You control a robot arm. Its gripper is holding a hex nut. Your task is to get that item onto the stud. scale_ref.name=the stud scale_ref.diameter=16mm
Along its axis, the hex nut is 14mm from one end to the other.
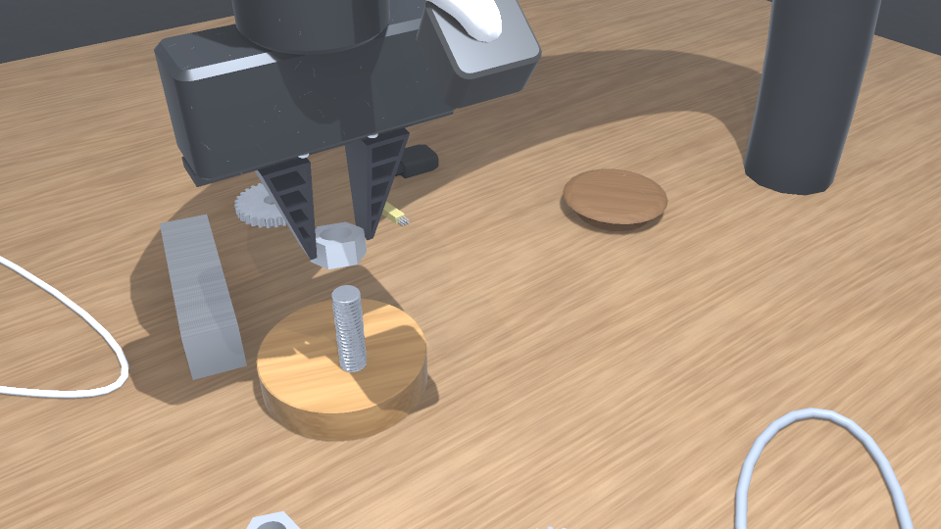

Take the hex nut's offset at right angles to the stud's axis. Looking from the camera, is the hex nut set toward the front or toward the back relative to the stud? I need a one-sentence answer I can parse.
It is set toward the front.

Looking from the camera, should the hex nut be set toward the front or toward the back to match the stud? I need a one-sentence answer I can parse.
It should be set toward the back.

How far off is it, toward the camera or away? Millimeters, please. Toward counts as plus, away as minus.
+3.6 mm

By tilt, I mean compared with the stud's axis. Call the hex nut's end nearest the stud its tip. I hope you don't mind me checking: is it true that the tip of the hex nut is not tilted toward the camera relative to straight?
No

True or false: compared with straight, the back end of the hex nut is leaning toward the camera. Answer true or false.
false

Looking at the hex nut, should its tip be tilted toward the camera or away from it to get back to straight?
away

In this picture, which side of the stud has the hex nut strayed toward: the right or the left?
It has strayed toward the left.

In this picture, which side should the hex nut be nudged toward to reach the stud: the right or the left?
It should be nudged toward the right.

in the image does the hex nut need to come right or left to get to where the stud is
right
